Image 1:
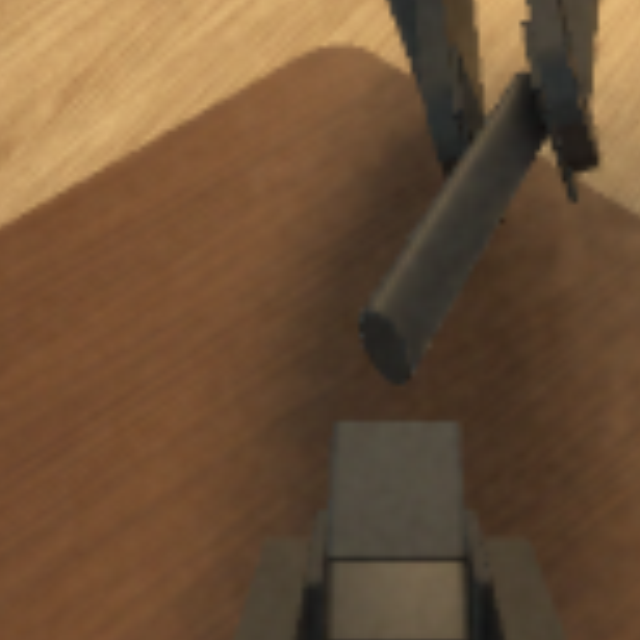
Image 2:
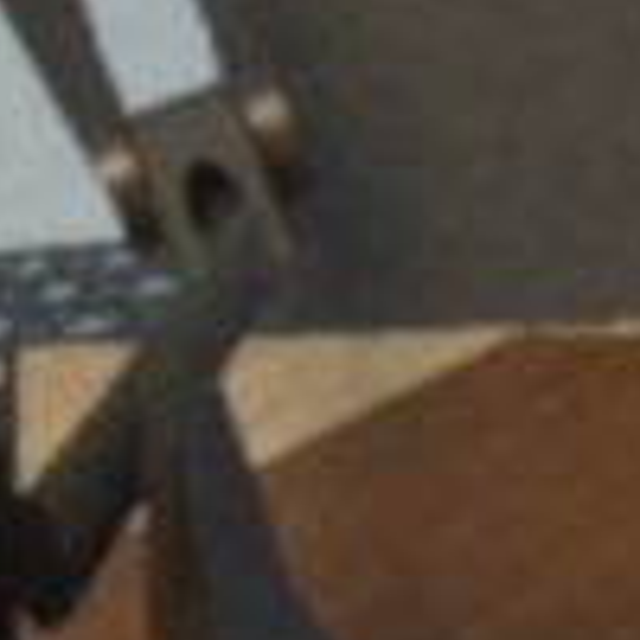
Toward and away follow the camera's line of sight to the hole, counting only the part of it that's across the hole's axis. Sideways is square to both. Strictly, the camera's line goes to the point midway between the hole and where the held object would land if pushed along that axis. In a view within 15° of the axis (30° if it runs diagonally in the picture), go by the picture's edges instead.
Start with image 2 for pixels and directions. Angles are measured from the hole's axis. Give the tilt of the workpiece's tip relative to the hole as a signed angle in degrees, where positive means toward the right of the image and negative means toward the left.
+22.6°
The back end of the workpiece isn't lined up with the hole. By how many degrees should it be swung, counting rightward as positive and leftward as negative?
+22.6°
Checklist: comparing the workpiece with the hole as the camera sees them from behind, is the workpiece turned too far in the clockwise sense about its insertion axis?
Yes
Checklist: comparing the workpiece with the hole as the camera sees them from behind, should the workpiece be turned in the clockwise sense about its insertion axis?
No
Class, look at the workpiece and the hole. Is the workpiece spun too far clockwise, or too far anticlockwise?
clockwise
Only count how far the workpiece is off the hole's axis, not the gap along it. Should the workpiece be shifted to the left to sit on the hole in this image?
Yes
